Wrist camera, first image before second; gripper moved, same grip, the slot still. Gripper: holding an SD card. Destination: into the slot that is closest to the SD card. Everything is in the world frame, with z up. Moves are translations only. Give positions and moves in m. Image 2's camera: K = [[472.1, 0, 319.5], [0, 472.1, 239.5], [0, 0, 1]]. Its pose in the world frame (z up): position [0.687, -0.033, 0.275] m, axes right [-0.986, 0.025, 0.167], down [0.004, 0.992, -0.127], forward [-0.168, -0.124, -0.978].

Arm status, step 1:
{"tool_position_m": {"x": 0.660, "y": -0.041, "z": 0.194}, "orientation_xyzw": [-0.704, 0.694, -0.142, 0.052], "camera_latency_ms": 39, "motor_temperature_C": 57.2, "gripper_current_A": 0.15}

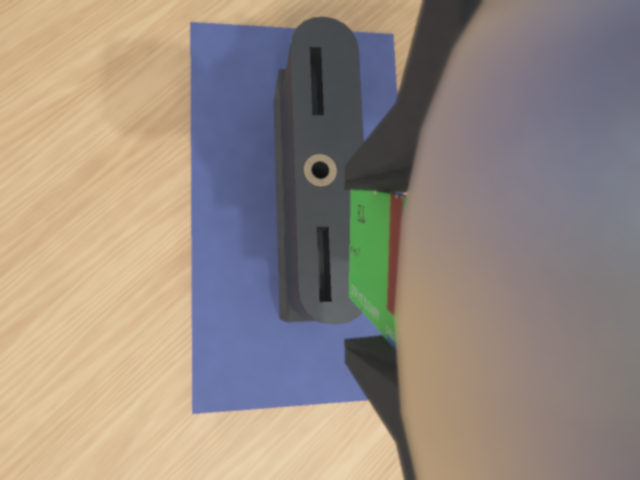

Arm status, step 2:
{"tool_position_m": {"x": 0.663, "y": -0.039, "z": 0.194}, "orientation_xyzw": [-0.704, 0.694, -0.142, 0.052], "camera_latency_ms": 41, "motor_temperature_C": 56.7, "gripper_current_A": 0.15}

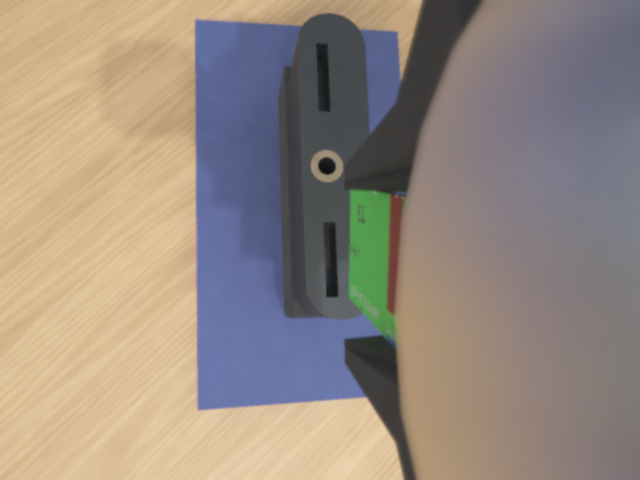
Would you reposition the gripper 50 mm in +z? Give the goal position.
{"x": 0.663, "y": -0.039, "z": 0.244}
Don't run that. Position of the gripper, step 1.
{"x": 0.660, "y": -0.041, "z": 0.194}
